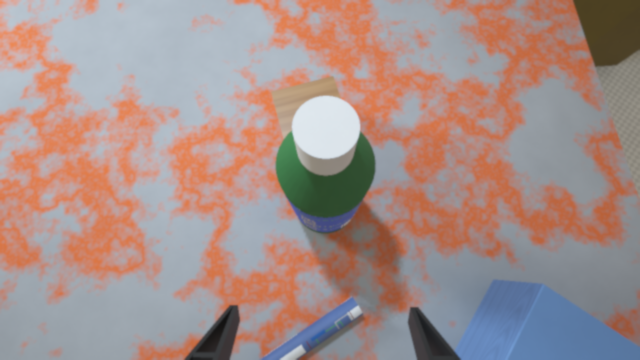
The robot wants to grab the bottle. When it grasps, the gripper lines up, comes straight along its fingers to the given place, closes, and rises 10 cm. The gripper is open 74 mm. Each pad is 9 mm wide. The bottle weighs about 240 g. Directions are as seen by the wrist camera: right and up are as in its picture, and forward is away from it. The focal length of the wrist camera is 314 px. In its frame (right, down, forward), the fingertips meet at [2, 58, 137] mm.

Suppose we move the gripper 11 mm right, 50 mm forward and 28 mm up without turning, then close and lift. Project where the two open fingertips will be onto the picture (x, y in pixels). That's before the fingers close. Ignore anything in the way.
[278, 230] and [403, 231]

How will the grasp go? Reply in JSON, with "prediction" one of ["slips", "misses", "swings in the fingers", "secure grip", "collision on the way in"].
{"prediction": "misses"}

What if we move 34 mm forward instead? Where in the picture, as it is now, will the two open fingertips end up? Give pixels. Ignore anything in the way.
[255, 286] and [391, 287]

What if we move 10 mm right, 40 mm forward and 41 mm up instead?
[275, 210] and [407, 211]
